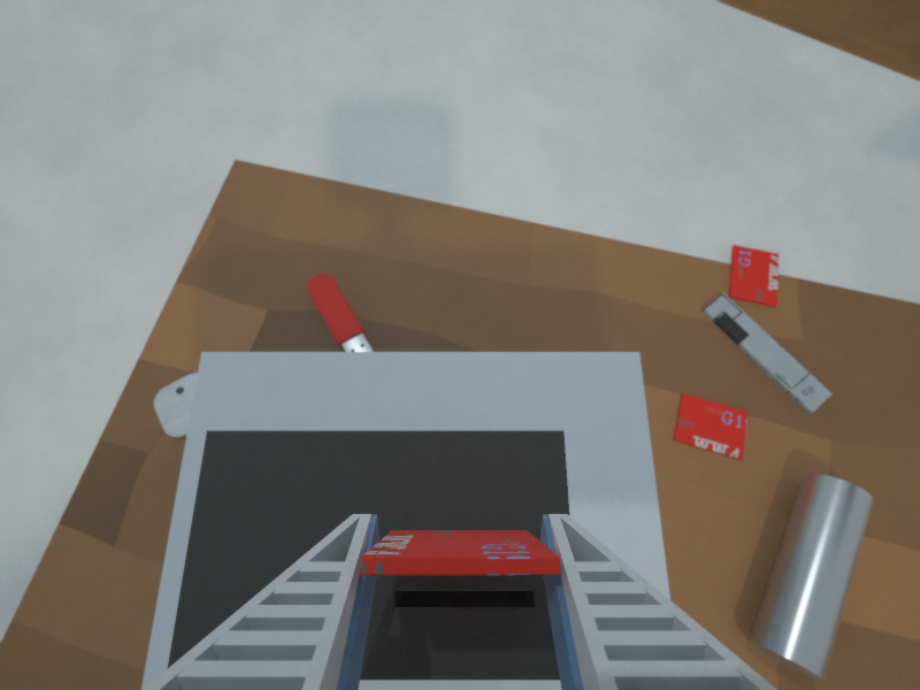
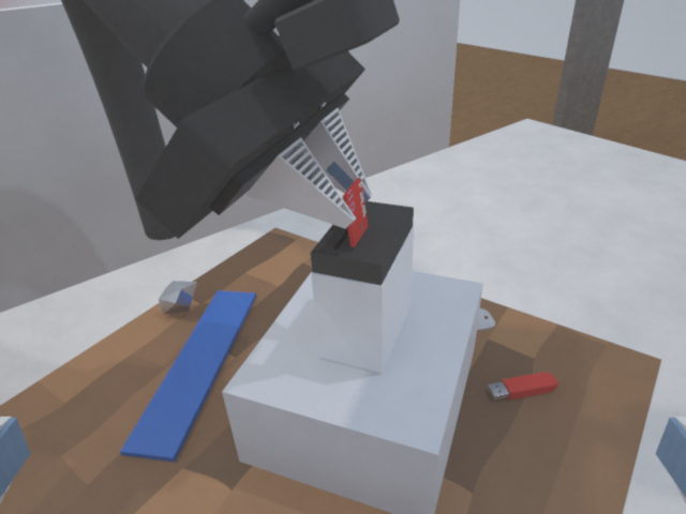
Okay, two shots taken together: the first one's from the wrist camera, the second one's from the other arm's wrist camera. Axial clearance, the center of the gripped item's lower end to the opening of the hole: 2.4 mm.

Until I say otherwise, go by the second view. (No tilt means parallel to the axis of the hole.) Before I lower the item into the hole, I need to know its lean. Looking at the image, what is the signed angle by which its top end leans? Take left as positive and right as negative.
6.5°
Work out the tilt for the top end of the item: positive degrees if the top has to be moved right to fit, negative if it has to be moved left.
+6.5°
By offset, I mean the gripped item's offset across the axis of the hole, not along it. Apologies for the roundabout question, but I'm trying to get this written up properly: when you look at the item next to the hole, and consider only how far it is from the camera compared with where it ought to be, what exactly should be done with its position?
Move it farther from the camera
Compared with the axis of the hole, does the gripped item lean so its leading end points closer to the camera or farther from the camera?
Closer
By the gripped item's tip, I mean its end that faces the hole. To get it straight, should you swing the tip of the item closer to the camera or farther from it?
farther
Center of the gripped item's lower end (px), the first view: (459, 536)
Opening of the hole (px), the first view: (464, 599)
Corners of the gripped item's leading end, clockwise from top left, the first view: (392, 530), (526, 530), (526, 542), (391, 542)
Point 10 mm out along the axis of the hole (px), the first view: (464, 605)
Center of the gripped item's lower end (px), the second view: (359, 236)
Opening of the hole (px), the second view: (342, 238)
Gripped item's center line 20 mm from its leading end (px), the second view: (354, 206)
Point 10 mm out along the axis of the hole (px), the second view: (342, 223)
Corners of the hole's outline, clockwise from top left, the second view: (348, 228), (352, 228), (337, 249), (333, 248)
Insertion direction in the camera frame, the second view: [0.04, 0.84, 0.55]
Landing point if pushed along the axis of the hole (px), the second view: (359, 240)
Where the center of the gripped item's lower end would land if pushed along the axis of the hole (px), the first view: (459, 536)
